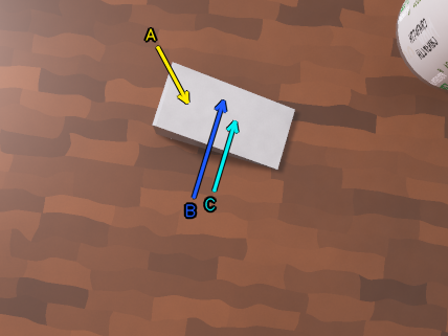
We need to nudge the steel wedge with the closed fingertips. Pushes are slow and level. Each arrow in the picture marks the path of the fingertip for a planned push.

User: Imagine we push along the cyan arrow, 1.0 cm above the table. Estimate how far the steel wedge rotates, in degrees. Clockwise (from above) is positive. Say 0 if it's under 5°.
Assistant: -34
